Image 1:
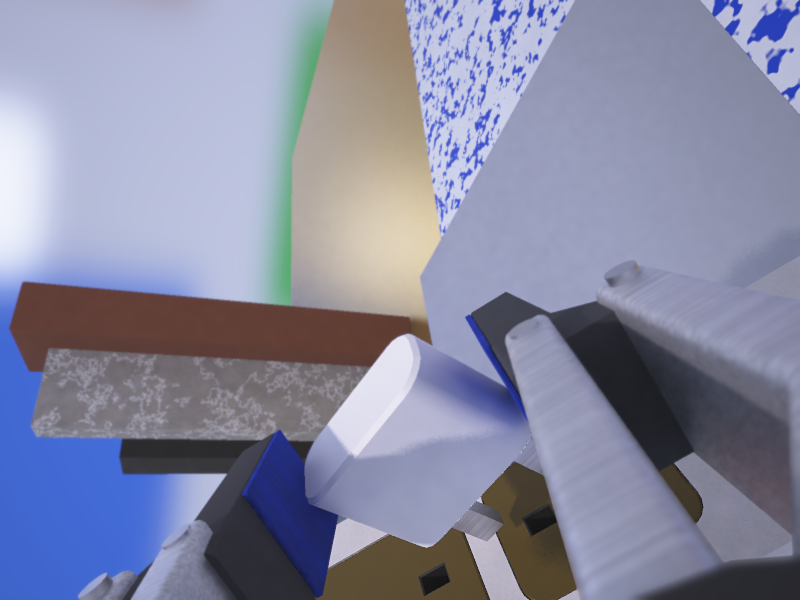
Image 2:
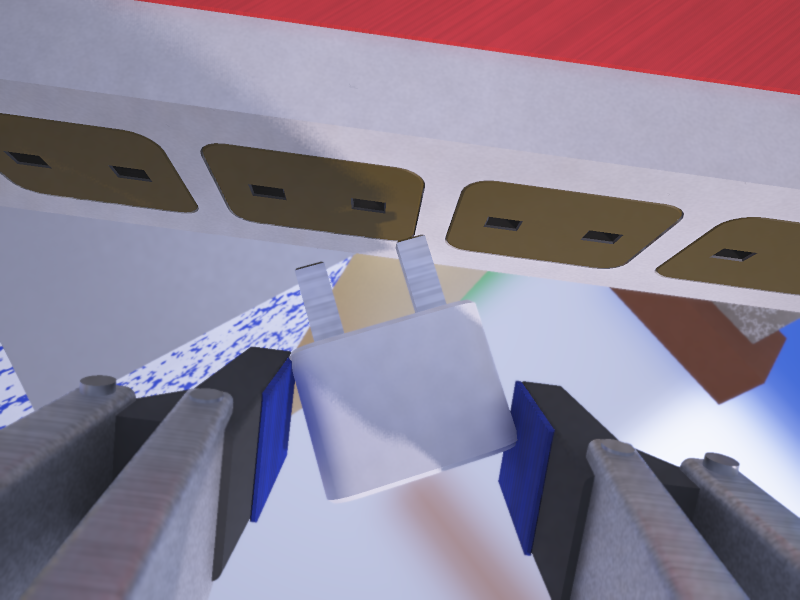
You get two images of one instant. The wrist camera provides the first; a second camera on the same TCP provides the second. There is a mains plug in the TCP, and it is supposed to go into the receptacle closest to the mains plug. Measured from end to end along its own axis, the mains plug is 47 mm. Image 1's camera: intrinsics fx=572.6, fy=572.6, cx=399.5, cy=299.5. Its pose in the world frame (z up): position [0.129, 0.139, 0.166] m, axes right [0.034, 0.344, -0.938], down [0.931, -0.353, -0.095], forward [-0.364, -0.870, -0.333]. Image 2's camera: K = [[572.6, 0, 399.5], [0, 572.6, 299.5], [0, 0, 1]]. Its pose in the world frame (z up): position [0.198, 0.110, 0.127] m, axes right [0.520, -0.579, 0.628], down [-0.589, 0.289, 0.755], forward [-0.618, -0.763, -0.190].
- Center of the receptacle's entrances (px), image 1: (580,497)
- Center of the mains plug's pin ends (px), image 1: (524,495)
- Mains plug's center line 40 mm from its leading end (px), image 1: (382,430)
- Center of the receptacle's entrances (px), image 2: (318,199)
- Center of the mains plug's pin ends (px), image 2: (360,252)
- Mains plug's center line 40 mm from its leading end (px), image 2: (414,437)
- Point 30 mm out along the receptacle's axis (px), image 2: (294,332)
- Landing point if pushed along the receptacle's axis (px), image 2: (366,206)
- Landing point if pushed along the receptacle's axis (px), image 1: (540,517)

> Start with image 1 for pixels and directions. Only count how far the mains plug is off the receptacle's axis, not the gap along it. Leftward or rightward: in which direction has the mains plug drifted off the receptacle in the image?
Leftward

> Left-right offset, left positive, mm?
10.6 mm

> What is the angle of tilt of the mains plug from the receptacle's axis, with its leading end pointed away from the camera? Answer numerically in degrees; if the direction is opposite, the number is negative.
-9.2

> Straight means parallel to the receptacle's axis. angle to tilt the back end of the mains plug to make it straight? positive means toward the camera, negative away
+9.2°

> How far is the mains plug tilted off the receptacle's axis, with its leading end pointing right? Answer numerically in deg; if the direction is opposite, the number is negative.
+23.1
